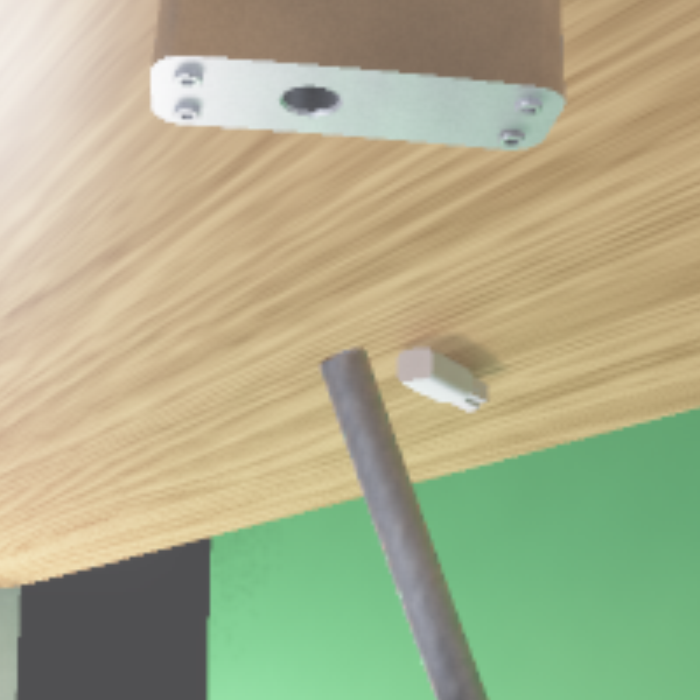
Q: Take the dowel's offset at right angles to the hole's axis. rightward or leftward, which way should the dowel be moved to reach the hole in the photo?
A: leftward

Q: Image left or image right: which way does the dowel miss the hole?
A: Image right

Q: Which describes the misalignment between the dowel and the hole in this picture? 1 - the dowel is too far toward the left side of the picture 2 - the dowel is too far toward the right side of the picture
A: 2

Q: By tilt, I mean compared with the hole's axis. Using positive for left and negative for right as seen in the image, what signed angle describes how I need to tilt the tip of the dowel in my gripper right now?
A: -20°

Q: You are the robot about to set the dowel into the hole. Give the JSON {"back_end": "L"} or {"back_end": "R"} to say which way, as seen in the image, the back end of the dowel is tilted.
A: {"back_end": "R"}

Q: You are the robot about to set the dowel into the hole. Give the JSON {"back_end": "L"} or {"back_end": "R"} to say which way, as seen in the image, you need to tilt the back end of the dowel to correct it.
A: {"back_end": "L"}

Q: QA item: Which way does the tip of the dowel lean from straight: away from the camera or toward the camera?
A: The tip leans 8° toward the camera.
